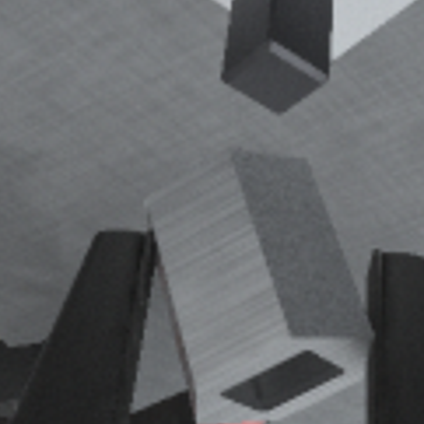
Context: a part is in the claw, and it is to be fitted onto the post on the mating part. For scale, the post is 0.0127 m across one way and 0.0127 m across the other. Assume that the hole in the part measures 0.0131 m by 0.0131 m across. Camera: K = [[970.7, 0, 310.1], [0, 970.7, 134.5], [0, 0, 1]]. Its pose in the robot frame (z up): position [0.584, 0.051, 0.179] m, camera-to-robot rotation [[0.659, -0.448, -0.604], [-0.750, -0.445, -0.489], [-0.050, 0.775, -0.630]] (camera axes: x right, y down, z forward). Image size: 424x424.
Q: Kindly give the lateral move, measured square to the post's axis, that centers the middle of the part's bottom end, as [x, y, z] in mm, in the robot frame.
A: [4.7, -3.0, 0.0]
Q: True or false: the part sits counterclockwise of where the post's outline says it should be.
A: False.
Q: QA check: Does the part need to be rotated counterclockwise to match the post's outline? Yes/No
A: Yes
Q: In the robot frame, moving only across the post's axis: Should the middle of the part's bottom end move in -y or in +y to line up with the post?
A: -y
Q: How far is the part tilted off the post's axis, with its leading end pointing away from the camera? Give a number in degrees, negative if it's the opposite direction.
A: -1
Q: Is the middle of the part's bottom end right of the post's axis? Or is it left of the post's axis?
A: Left
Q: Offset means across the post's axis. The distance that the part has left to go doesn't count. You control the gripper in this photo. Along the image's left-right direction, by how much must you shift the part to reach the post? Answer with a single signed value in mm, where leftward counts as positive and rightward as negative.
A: -5.1 mm
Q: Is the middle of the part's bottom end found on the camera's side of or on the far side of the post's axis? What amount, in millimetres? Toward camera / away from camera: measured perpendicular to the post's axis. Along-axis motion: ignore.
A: 2.1 mm to the far side
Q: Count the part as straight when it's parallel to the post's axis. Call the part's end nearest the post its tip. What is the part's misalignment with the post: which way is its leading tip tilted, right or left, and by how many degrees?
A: Left, 21 degrees
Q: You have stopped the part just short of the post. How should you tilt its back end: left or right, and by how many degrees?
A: Left, 21°
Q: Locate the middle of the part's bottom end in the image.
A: (226, 200)
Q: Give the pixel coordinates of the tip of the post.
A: (274, 84)
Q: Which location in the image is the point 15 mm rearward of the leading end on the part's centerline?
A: (255, 291)
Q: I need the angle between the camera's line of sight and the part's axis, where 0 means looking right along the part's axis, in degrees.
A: 59
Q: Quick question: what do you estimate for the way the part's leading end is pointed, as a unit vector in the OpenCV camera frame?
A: [-0.31, -0.78, 0.55]
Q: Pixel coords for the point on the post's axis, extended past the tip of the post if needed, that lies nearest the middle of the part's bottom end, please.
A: (263, 195)
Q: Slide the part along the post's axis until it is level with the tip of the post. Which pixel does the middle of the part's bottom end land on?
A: (240, 89)
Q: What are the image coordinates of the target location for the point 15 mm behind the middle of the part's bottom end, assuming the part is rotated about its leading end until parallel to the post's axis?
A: (214, 292)
